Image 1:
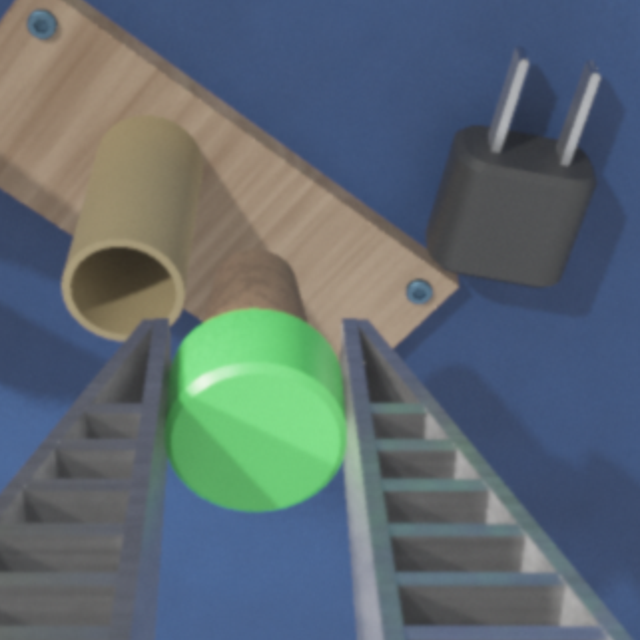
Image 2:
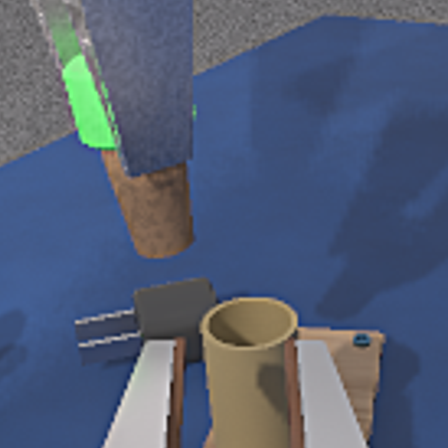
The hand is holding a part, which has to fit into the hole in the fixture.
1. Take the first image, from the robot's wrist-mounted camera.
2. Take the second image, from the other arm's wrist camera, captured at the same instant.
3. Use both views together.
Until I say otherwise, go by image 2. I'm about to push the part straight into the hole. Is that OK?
No. Swing the part's tail end 4.8° right, pivoting on its tip. Move the part 15.7 mm right and 17.5 mm closer to the camera. Then guide it straight in.
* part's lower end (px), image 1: [255, 286]
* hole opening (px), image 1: [123, 291]
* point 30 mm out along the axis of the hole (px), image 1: [99, 405]
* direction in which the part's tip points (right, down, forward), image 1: [0.00, -0.53, 0.85]
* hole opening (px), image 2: [249, 322]
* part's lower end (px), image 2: [165, 243]
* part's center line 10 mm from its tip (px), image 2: [155, 201]
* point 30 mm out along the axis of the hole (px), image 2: [238, 188]
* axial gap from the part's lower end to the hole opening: 11.1 mm
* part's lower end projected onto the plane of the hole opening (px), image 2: [171, 287]
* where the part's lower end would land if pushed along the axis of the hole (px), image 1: [258, 247]
